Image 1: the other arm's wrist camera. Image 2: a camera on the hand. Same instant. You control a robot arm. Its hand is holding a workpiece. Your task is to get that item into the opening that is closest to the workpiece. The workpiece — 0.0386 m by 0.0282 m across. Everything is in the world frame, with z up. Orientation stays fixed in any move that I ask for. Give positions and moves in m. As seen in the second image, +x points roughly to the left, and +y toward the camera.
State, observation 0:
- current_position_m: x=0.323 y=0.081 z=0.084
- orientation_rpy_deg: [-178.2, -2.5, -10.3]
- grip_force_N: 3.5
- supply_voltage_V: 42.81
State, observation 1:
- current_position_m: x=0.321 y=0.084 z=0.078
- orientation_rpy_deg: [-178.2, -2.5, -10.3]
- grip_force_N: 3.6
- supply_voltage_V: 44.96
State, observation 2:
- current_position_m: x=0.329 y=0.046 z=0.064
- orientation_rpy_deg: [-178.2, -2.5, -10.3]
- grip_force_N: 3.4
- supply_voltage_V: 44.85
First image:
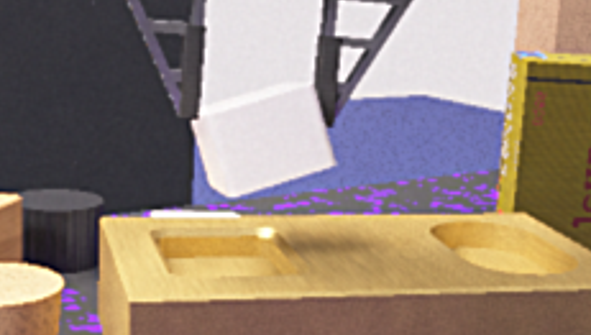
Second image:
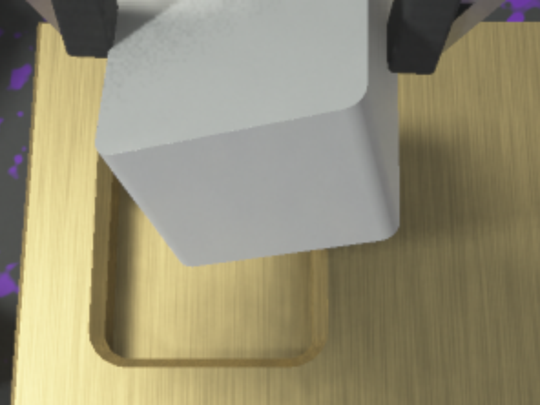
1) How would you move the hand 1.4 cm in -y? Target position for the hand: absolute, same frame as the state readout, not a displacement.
x=0.329 y=0.032 z=0.064
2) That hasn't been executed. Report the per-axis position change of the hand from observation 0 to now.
x=0.006 y=-0.035 z=-0.020
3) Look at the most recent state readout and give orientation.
[-178.2, -2.5, -10.3]
